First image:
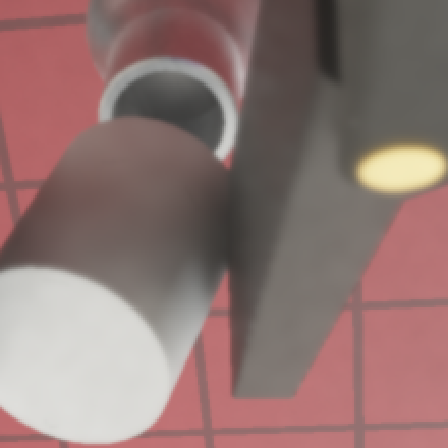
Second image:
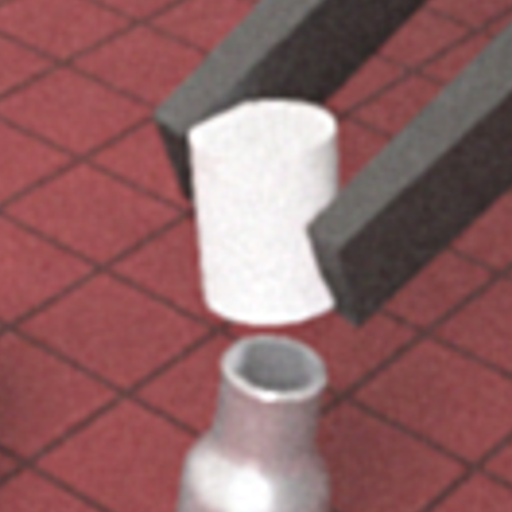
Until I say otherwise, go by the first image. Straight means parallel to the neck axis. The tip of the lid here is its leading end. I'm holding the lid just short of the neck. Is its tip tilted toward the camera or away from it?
Toward the camera.

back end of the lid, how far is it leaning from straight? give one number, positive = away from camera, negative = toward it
+3.3°

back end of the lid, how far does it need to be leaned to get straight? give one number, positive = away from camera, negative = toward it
-3.3°

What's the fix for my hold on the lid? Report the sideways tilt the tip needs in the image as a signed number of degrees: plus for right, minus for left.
-13.4°

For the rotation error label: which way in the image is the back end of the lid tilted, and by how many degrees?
Left, 13.4°

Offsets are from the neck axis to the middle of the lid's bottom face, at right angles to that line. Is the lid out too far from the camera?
Yes

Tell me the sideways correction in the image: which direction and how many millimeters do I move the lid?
Right, 0.8 mm

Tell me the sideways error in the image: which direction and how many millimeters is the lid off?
Left, 0.8 mm
